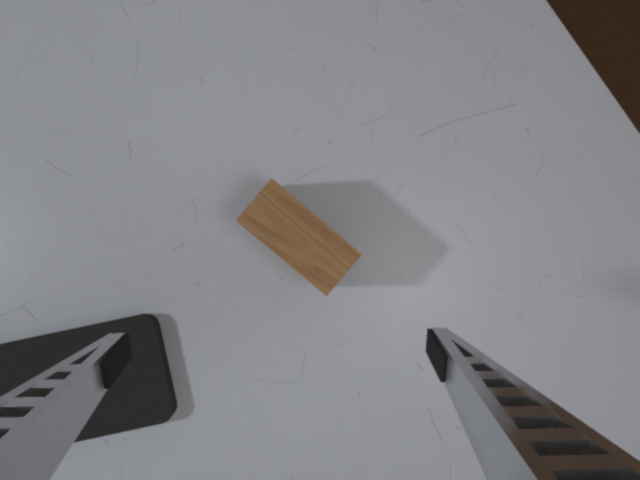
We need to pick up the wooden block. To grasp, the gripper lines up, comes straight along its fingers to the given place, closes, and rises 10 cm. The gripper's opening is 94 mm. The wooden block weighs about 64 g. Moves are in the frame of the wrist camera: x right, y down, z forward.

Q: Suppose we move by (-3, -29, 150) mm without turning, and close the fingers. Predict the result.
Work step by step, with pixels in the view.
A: Open fingertips: (226, 246) and (366, 244)
Their height above the table: 13 mm
Way in: clear.
The fingers overlap it by 35 mm from their tips.
Width at the pads: 56 mm
Once gripped, the pads press on it about 10° from head-on.
Weight: about 64 g
Center of mass: (300, 236)
The pads can hold that.
Answer: It's held firmly, and lifts cleanly.

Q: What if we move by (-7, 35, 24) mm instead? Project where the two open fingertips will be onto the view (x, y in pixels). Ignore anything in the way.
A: (140, 423) and (391, 417)

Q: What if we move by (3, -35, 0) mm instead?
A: (141, 234) and (435, 230)
